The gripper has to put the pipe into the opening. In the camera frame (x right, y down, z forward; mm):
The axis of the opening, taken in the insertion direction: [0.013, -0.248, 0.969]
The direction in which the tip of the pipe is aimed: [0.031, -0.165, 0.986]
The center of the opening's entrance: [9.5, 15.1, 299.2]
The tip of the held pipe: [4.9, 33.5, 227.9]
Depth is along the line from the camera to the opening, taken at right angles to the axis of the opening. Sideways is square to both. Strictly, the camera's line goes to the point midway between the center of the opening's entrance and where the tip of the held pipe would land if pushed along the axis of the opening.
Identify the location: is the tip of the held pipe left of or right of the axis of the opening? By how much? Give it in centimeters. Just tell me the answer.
left, 0.37 cm

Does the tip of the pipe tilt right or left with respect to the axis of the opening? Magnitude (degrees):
right, 1 degree

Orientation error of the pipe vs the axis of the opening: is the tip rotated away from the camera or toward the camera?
away
